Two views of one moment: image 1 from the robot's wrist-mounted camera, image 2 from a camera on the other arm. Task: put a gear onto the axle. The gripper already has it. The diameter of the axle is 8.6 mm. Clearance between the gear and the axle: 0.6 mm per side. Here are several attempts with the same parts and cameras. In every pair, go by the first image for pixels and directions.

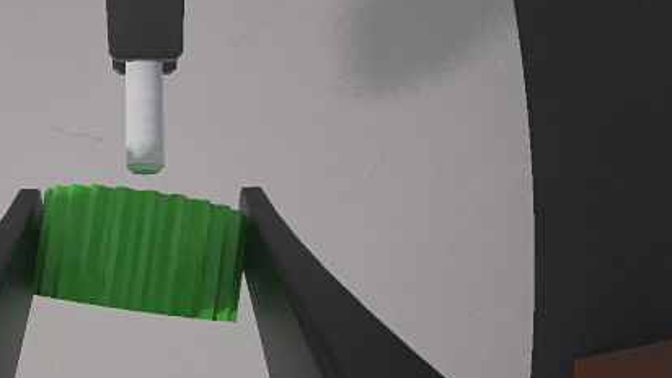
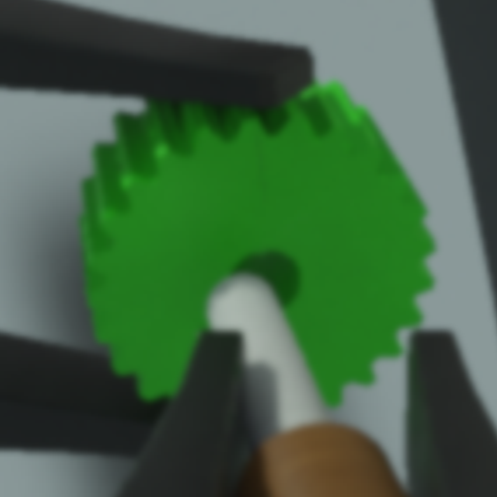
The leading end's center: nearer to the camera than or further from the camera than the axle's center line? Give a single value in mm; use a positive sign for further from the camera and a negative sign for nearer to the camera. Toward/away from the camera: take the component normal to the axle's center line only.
4.4
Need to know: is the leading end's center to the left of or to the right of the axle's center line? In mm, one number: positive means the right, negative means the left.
0.3
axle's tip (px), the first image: (145, 172)
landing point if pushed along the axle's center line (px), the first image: (146, 175)
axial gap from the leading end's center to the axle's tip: 7.1 mm

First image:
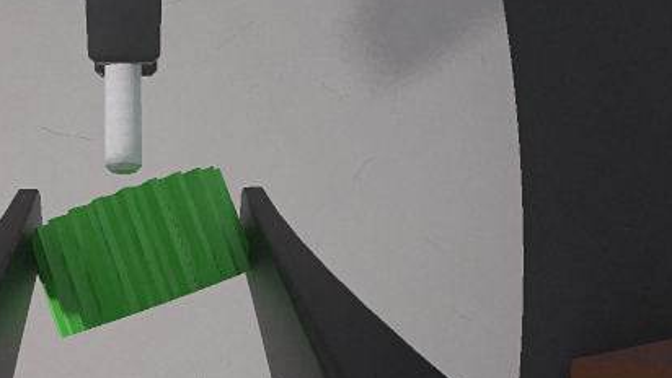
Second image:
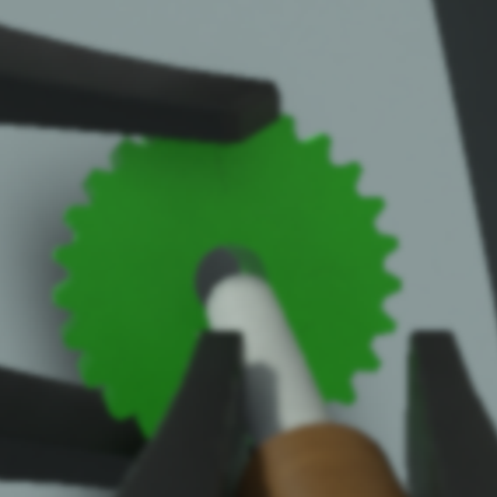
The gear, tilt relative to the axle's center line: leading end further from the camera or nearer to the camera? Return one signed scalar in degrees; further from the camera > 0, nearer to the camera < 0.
1
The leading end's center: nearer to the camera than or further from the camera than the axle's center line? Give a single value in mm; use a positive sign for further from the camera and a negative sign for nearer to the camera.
0.0
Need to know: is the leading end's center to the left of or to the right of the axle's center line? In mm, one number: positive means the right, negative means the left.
0.1
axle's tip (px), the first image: (123, 171)
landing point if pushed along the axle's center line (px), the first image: (124, 171)
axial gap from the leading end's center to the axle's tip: 8.2 mm

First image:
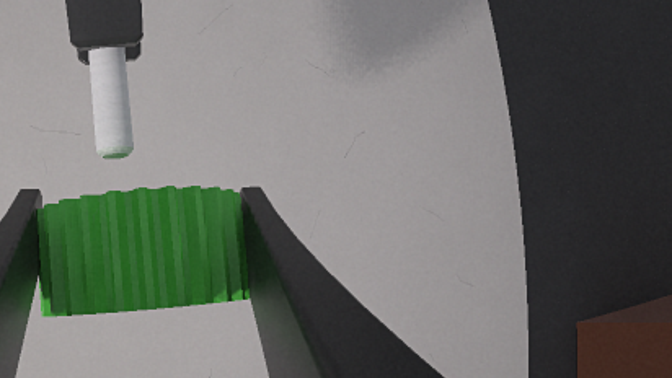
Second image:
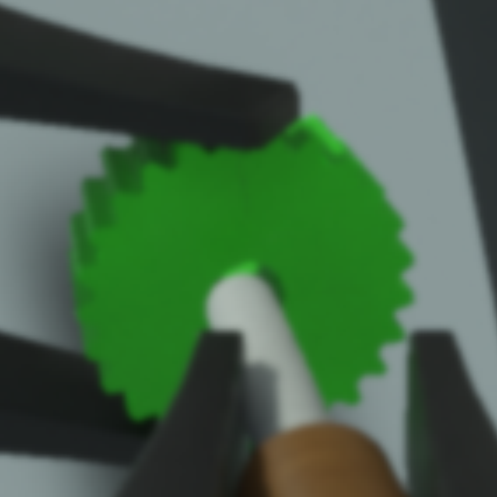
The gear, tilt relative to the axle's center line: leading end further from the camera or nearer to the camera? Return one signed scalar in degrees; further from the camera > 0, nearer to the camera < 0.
1
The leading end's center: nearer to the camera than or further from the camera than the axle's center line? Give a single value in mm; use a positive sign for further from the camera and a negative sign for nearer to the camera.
2.8
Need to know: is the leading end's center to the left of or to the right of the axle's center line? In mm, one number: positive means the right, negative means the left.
4.0
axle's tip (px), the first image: (115, 156)
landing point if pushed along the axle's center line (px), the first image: (133, 157)
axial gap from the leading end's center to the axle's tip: 11.5 mm
